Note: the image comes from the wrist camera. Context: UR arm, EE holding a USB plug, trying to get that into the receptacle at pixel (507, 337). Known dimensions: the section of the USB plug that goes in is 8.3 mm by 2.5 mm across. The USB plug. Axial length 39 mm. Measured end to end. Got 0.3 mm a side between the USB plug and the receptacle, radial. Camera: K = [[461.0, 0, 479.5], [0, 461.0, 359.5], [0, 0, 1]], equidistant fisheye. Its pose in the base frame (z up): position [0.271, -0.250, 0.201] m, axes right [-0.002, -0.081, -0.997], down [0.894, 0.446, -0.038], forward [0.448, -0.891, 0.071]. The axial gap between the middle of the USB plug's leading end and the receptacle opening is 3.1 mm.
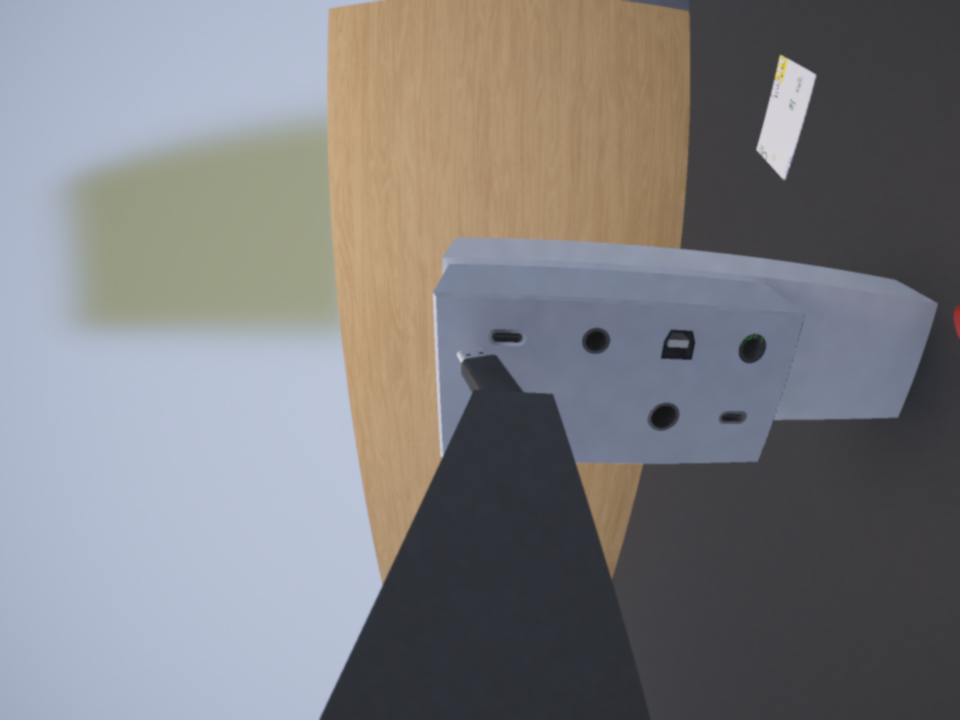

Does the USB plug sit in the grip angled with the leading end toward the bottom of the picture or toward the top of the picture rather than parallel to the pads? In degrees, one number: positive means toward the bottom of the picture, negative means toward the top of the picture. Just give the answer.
-3.8
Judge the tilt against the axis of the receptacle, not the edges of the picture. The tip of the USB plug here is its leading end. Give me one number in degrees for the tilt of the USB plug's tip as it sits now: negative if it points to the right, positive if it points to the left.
+23.9°
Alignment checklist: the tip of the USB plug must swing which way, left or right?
right
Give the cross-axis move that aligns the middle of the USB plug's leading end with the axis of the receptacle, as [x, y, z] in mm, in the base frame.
[-3.5, 0.0, -10.0]
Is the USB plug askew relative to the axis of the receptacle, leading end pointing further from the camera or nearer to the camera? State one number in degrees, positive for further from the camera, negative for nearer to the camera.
-1.2
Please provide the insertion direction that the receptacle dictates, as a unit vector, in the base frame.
[0.00, -1.00, 0.00]
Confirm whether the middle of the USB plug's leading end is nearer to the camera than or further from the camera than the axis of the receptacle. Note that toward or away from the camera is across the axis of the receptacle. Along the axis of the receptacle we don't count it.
Further
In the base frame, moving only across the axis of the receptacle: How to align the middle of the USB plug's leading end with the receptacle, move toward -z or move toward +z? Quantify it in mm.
-z, 10 mm
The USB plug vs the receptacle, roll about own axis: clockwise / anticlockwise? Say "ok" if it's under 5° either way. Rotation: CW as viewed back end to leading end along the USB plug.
ok
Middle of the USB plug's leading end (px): [470, 352]
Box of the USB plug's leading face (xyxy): [456, 346, 484, 357]
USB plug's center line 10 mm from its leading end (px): [482, 370]
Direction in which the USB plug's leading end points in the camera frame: [-0.32, -0.49, 0.81]
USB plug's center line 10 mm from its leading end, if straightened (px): [467, 368]
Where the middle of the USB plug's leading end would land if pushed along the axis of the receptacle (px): [472, 347]
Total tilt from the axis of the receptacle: 23.9°
